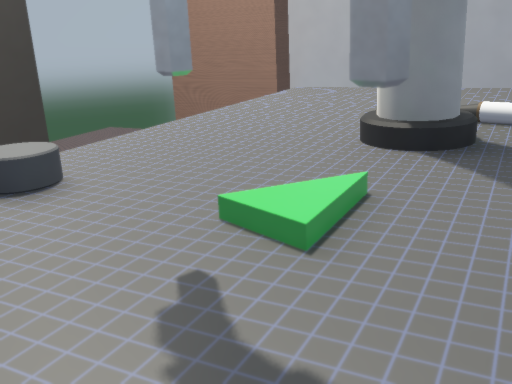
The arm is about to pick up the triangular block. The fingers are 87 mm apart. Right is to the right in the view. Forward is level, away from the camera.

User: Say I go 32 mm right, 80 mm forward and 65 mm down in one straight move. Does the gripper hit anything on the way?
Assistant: No
